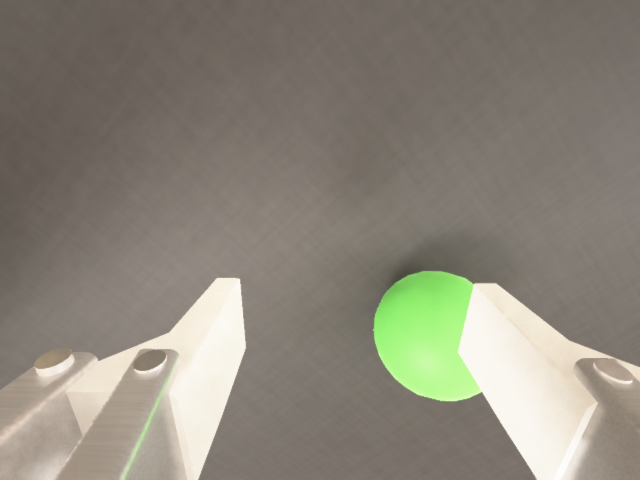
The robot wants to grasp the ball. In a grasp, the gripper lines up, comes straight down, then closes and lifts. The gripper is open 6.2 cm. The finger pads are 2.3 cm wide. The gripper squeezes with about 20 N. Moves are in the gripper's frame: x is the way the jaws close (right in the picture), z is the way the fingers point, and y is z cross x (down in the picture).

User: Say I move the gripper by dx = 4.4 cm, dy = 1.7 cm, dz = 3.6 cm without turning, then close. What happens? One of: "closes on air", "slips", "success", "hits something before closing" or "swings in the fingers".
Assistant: success

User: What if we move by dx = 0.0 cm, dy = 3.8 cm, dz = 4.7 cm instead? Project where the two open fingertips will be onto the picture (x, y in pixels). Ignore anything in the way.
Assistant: (273, 324) and (405, 326)

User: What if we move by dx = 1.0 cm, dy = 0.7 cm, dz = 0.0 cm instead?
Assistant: (280, 337) and (495, 342)
